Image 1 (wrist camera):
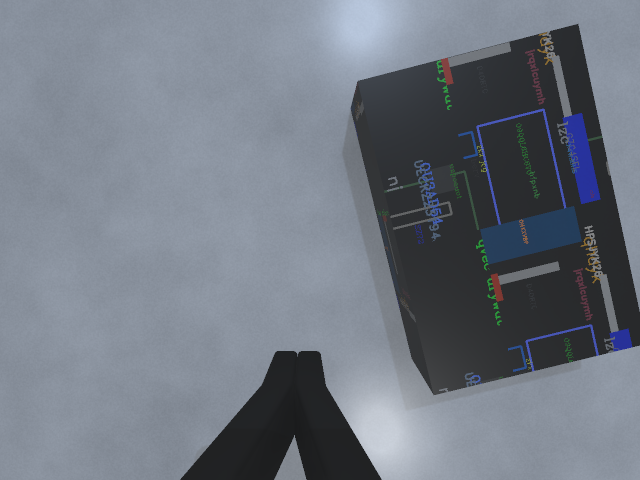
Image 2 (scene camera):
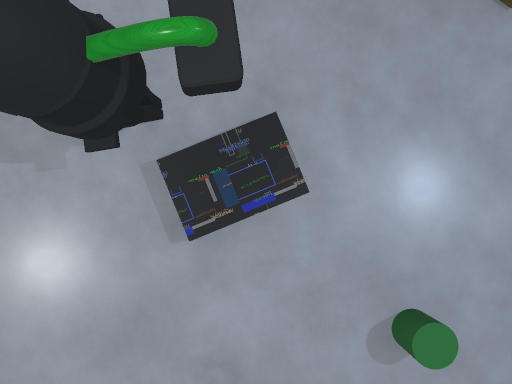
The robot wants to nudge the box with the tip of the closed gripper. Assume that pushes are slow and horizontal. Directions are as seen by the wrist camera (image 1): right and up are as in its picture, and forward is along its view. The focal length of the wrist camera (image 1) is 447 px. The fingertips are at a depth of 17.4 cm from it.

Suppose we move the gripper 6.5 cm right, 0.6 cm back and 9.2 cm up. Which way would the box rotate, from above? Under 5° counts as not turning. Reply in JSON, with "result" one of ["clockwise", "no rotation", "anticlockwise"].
{"result": "clockwise"}
